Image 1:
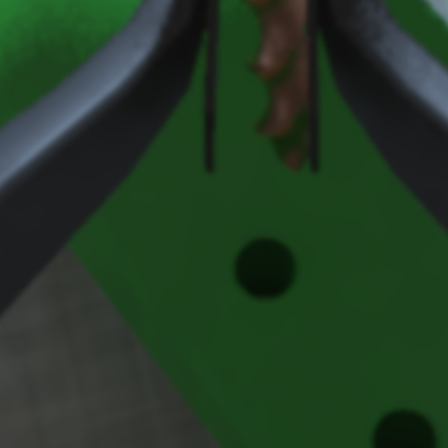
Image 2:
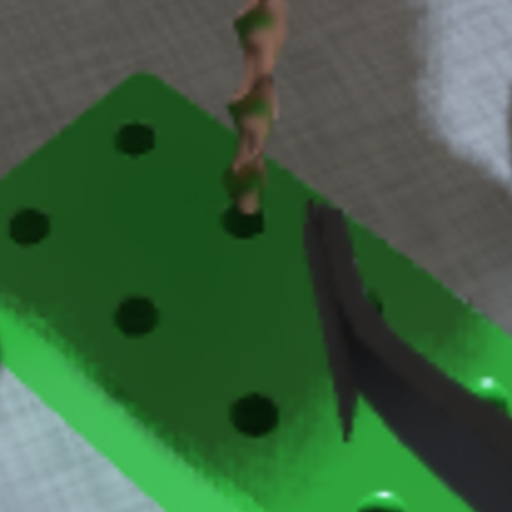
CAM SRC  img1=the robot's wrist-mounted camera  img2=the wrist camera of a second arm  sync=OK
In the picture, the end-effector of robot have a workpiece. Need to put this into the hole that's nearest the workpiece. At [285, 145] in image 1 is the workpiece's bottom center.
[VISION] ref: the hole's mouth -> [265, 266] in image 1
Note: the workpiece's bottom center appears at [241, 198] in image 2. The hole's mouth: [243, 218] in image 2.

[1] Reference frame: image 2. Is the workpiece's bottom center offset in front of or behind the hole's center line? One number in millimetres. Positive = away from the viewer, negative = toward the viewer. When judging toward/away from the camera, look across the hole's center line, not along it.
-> -8.8
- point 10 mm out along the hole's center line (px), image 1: [265, 241]
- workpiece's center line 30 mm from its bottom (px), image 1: [276, 35]
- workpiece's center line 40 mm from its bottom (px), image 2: [260, 16]
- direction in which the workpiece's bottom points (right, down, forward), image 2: [0.03, 0.56, 0.83]
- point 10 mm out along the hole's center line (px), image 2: [245, 183]
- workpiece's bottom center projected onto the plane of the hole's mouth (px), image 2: [238, 263]
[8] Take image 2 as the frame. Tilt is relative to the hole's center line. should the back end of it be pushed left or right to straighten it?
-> left
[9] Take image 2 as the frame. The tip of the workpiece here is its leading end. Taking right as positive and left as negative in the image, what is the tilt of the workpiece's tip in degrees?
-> -2°
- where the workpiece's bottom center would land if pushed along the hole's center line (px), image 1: [284, 196]
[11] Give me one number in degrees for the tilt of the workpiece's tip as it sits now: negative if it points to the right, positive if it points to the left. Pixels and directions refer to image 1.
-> -2°
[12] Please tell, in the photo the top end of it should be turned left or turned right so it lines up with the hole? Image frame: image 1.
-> right
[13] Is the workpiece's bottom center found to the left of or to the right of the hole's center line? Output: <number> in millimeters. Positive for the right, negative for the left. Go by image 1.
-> +2.3
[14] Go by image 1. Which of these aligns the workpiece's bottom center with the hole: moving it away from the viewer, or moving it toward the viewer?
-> toward
